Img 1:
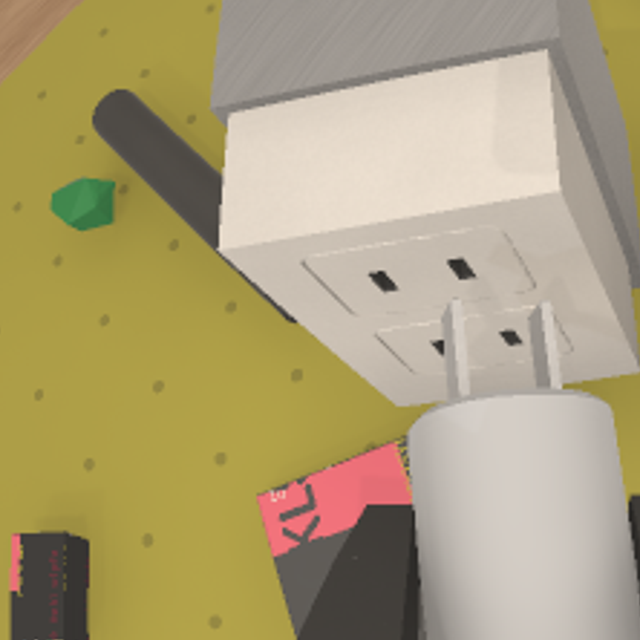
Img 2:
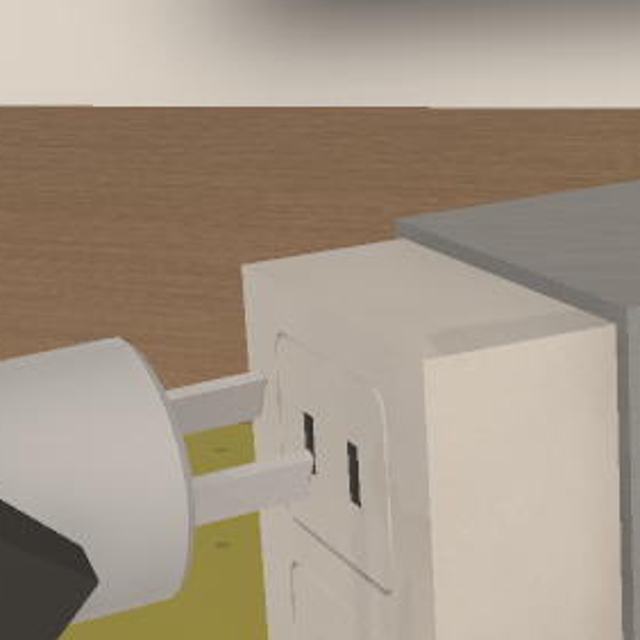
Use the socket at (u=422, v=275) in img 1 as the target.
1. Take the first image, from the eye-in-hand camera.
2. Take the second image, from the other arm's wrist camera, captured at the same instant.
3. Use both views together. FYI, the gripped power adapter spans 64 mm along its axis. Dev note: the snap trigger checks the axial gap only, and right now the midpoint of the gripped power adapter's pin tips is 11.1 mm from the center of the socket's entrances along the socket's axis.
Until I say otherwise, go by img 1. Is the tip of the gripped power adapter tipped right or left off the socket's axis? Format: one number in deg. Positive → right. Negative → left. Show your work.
Tip at [495, 306]
30 mm back along its center line: [519, 518]
If it were straight, that would be at [511, 518]
The difference has a component of 8.4 px right
At about 7.7 px/mm, that's 8.4 / 7.7 = 1.1 mm
Its tail end leans asin(1.1 / 30) = 2° that way, so its tip points left
Final answer: -2

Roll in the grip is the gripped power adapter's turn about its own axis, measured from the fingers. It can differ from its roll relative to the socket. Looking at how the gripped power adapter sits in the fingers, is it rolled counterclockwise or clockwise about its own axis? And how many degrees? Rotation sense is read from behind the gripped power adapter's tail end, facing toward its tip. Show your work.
Across its tip, its midline runs from [445, 306] to [543, 307]
Square in the fingers, that would run from [444, 311] to [546, 301]
So it's rolled about 16° clockwise
Final answer: Clockwise, 16 deg

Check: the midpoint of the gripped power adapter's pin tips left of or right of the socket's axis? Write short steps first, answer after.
Tip at [495, 306], socket at [422, 275]
Gap along the axis ≈ 11.1 mm
Pushed straight in, it lands at [490, 235]
Its miss has a component of 70.4 px right
Scale that way ≈ 6.71 px/mm
Offset = 70.4 / 6.71 = 10.5 mm
Final answer: Right

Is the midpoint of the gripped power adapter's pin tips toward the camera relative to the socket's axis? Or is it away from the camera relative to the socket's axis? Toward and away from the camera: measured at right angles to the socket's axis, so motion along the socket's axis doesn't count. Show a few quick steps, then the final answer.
Img 1: tip at [495, 306], socket at [422, 275]
Img 2: tip at [285, 432], socket at [331, 458]
Let g be the gap along the axis, d the offset away from img 1's camera, and s the offset to the right in img 1
s ≈ 10.5 mm
In img 1 it looks 4.7 mm out along the axis: 0.91 g + 0.42 d - 0.01 s = 4.7
In img 2 it looks -3.8 mm across the axis (down is positive): 0.8 d + 0.6 s = -3.8
Solving: g = 11.1 mm, d = -12.6 mm
Final answer: Toward

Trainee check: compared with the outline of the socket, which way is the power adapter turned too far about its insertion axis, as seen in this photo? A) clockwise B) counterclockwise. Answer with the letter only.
A

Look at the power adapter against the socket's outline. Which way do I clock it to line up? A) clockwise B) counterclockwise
B

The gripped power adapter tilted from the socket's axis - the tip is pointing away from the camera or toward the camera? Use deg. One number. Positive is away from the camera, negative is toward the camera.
-1
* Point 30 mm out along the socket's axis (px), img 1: [430, 465]
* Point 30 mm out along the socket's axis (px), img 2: [94, 506]
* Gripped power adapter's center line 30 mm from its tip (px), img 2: [27, 493]
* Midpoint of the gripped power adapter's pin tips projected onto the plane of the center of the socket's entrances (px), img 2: [376, 414]

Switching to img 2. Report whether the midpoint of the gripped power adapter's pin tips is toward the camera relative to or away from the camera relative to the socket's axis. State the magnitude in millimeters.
Toward, 16.0 mm

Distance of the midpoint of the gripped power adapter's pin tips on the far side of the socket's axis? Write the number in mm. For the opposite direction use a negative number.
-16.0
